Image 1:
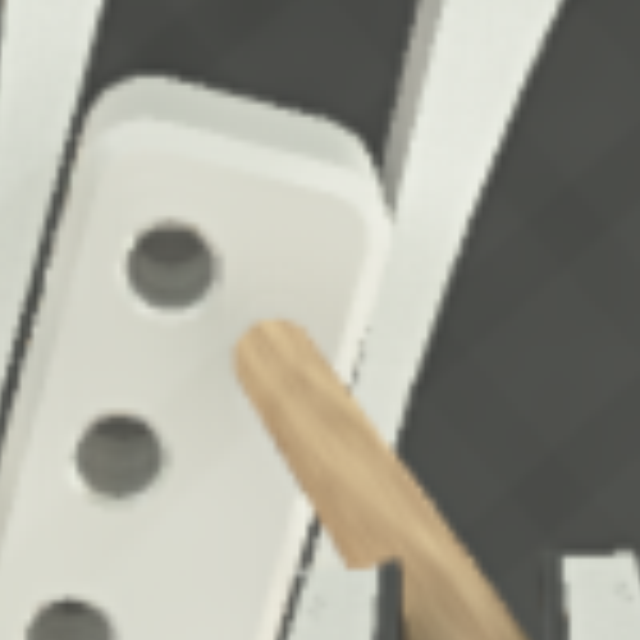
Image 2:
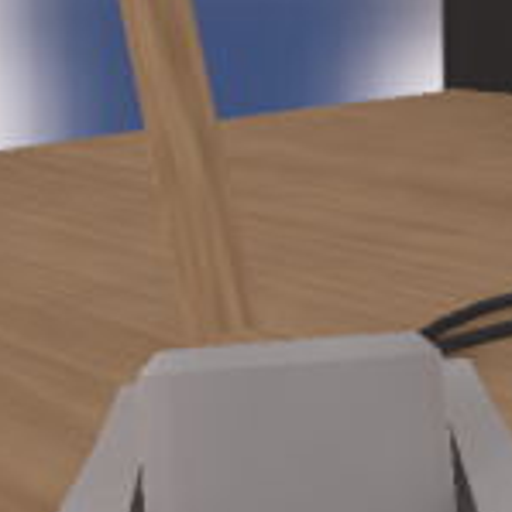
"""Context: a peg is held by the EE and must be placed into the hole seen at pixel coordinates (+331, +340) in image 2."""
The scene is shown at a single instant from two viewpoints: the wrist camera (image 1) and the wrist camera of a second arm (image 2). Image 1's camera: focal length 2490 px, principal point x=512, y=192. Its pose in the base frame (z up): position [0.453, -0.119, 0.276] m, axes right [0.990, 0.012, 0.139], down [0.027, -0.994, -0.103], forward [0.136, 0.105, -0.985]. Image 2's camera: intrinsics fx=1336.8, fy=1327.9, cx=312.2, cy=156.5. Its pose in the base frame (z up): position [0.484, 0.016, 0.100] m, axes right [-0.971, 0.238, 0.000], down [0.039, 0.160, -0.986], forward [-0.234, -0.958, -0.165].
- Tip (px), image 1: x=274, y=358
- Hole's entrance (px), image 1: x=170, y=270
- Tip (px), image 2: x=224, y=332
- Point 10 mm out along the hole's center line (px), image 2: x=323, y=237
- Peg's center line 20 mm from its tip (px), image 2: x=184, y=138
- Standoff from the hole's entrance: 0.17 cm
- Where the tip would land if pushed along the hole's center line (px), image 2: x=225, y=349
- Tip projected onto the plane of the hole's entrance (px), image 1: x=273, y=352

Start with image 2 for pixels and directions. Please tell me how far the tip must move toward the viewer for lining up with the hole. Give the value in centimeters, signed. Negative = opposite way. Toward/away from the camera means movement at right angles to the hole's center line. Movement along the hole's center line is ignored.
+0.52

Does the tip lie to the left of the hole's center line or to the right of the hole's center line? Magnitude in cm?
Left, 1.03 cm

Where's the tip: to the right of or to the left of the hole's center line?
Left

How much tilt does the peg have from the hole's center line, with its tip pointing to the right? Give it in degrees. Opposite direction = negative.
+8

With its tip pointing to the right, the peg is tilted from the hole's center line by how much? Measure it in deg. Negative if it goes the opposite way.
+8

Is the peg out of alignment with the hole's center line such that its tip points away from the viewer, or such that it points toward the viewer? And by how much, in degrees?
Away, 3°

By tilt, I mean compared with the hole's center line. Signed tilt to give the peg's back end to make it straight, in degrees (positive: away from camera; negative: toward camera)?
+3°

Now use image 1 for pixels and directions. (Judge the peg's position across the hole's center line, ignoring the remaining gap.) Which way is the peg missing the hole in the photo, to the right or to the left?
It's missing it to the right.

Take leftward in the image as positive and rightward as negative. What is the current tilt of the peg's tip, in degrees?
8°

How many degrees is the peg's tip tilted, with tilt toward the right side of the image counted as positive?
-8°
